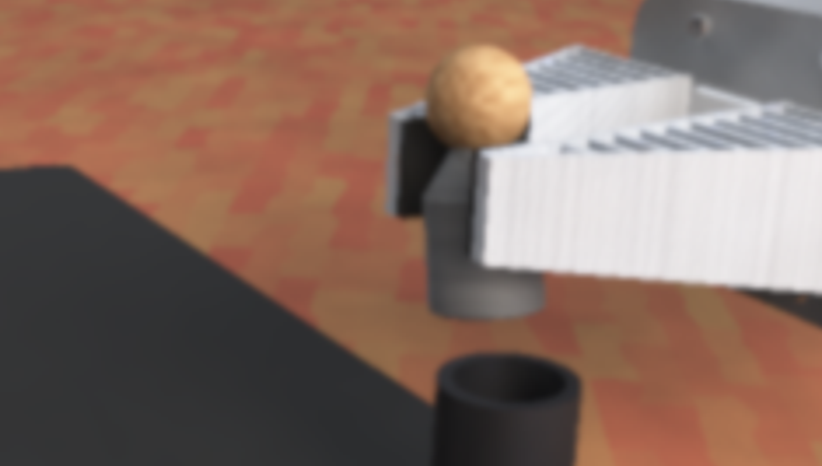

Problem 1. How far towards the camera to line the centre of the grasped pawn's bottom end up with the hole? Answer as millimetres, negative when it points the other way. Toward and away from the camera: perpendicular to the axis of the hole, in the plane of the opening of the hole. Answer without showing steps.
-4

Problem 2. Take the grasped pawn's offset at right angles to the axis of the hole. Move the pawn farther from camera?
Yes

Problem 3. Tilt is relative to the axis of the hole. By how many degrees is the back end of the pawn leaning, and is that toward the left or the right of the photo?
6°, toward the left.

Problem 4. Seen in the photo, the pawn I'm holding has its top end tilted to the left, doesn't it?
Yes

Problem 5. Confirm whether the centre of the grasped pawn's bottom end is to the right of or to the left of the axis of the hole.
Left

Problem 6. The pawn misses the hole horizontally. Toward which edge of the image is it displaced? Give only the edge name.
left

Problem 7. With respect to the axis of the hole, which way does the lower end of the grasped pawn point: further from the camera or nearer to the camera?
Nearer

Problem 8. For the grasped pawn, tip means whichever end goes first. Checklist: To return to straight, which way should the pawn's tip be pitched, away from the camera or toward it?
The tip should be pitched 9° away from the camera.
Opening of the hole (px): [509, 379]
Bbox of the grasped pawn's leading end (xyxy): [431, 299, 542, 320]
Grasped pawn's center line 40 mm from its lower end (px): [477, 64]
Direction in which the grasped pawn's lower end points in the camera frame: [0.04, 0.99, 0.16]
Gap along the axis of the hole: 14 mm
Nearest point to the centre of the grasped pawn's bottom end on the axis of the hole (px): [514, 303]
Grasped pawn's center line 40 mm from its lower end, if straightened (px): [502, 68]
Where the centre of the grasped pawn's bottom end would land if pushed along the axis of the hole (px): [481, 385]
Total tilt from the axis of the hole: 11 degrees
